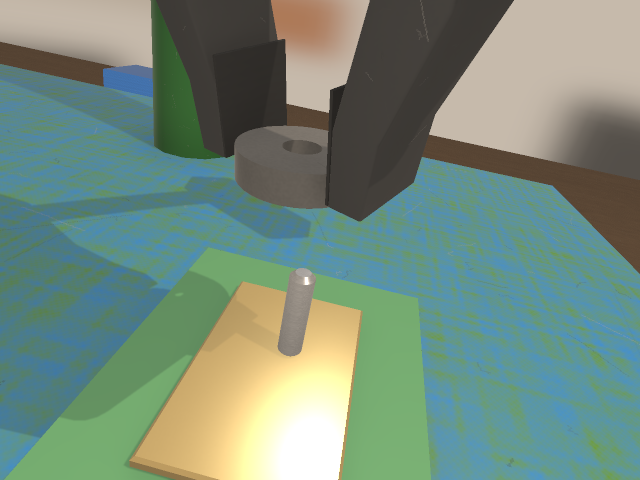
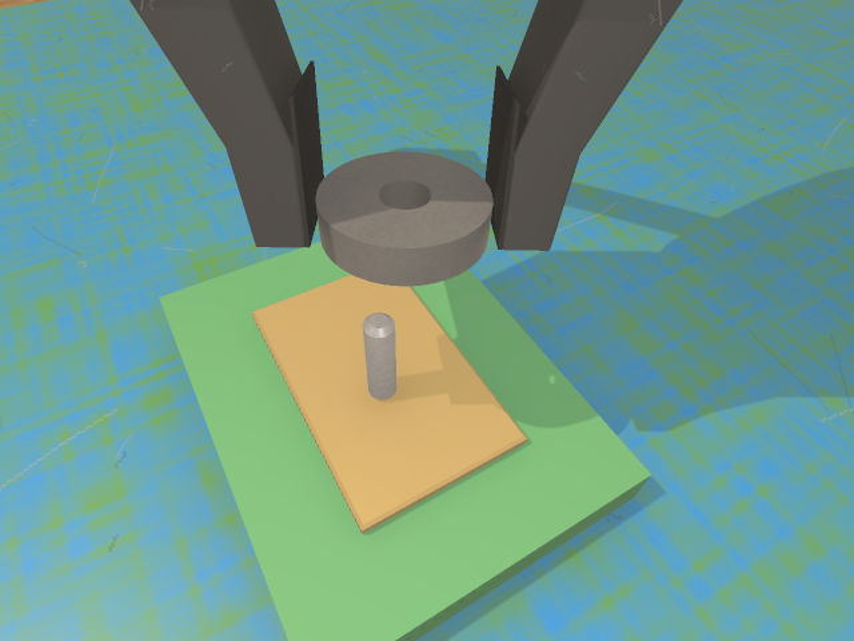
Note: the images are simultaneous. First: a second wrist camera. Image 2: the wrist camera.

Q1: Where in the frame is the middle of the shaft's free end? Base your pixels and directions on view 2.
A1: (378, 320)
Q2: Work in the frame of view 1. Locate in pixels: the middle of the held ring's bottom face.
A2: (299, 178)
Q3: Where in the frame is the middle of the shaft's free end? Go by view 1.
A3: (303, 272)
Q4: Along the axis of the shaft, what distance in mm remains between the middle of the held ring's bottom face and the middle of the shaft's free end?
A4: 26.8 mm
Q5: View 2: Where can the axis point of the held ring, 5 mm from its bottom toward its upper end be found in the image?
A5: (404, 211)
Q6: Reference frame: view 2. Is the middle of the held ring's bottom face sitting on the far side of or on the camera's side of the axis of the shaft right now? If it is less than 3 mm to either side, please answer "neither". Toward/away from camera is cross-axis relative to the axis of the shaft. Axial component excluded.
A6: neither
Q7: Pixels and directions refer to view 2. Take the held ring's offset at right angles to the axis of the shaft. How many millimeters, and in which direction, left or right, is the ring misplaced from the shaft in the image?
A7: 6.3 mm, right
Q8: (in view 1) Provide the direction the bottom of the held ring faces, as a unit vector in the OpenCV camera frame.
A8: [-0.11, 0.84, 0.53]
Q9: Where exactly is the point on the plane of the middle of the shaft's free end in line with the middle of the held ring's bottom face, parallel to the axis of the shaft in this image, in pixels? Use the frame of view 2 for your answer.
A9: (404, 318)
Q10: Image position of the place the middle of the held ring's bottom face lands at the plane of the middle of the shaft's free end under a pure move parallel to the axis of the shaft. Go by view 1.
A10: (285, 263)
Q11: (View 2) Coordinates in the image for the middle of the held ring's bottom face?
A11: (404, 232)
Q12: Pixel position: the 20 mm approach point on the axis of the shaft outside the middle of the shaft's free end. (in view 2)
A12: (374, 259)
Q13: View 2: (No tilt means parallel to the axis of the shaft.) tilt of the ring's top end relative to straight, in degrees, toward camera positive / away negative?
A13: -5°
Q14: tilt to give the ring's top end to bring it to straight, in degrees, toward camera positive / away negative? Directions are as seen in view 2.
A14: +5°
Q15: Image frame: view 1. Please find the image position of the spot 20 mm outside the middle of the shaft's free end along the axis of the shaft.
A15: (315, 210)
